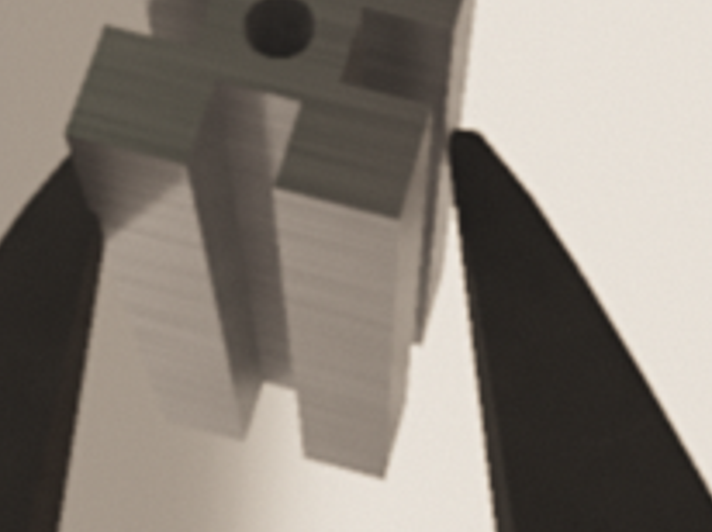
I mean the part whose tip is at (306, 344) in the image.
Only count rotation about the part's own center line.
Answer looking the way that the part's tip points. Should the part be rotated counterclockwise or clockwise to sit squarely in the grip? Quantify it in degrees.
Counterclockwise, 17°

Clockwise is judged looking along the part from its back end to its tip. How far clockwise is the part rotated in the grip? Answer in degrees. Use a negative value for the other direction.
+17

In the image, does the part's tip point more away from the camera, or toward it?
Away

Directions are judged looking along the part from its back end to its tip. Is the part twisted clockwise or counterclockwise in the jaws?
Clockwise

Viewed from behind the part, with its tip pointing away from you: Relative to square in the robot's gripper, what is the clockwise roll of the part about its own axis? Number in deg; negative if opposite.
+17
